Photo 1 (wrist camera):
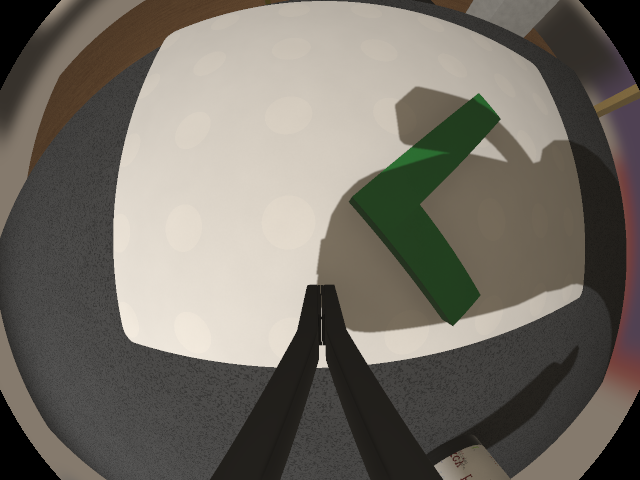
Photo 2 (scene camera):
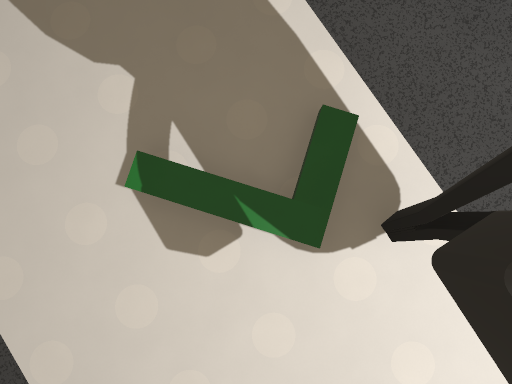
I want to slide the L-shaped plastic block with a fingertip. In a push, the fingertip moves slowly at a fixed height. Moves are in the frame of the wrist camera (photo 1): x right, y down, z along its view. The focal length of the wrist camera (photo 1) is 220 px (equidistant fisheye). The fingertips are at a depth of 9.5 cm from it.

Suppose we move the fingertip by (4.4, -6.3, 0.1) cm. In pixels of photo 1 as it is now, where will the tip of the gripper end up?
(410, 165)

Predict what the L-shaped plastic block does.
It slides, and turns clockwise by about 20° (seen from above).

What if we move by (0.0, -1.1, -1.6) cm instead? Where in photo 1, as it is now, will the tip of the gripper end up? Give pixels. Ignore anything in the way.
(321, 282)
